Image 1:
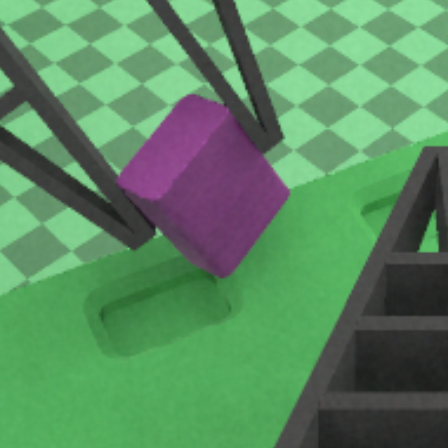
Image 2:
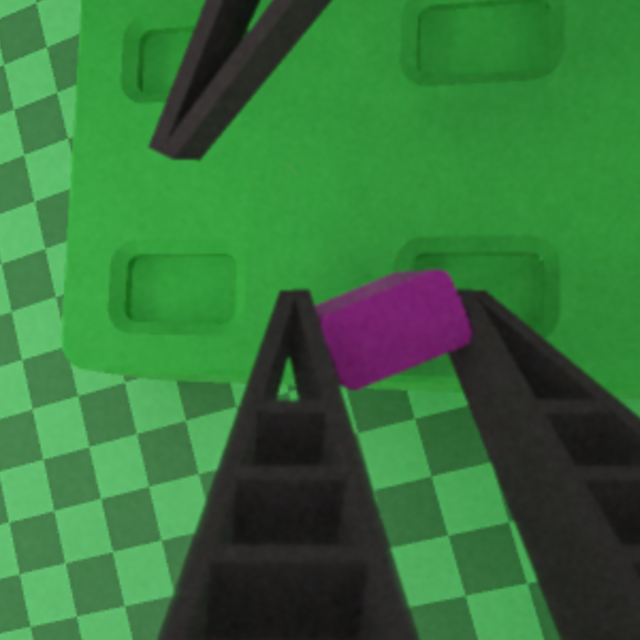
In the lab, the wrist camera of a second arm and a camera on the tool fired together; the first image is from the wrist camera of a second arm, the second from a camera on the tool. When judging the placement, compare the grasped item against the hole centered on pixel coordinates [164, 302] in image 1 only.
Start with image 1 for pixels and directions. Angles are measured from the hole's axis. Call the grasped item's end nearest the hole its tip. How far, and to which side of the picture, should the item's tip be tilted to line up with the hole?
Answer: 24° to the left

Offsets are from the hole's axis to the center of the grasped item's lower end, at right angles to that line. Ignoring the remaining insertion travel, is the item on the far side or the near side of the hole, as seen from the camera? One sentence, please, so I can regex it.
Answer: It is on the far side.

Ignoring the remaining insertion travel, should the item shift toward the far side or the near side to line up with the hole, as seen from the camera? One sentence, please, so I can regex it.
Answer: It should shift toward the near side.

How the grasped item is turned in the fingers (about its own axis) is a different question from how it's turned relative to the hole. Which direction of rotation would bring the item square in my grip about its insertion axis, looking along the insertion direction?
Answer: Clockwise

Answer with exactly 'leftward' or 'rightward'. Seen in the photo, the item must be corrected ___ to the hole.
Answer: leftward

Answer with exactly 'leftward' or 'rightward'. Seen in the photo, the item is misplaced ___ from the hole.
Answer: rightward

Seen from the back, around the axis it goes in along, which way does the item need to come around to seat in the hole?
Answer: Clockwise

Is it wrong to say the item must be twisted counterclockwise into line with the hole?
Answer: Yes

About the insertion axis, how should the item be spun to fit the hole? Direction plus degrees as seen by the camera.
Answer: CW 24°
